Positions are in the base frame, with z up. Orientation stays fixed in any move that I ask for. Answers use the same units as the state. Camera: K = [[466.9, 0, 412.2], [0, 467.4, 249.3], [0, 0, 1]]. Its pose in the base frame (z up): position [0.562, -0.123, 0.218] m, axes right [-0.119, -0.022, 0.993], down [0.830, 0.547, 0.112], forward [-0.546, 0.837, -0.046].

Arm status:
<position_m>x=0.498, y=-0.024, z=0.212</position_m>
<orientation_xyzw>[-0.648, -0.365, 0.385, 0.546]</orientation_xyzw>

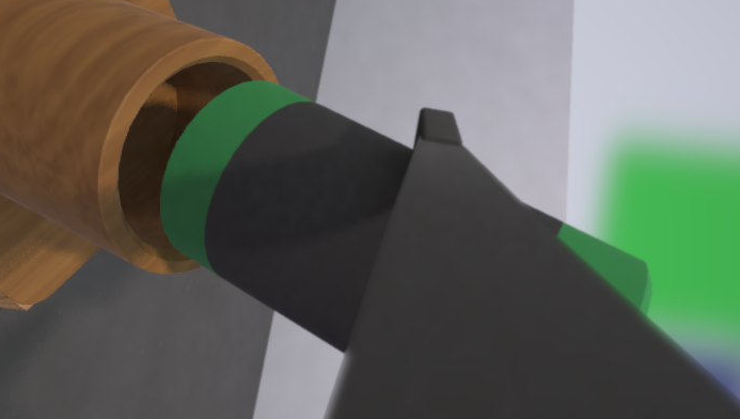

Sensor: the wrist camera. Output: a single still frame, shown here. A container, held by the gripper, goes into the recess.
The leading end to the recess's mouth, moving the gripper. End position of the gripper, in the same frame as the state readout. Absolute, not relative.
x=0.495, y=-0.022, z=0.204
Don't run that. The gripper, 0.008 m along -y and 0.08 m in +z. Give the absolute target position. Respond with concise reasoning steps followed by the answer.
Now at x=0.498, y=-0.024, z=0.212
Move by x=0.000, y=-0.008, z=0.080
x: 0.498 + 0.000 = 0.498
y: -0.024 - 0.008 = -0.032
z: 0.212 + 0.080 = 0.292
Answer: x=0.498, y=-0.032, z=0.292
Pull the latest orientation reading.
[-0.648, -0.365, 0.385, 0.546]
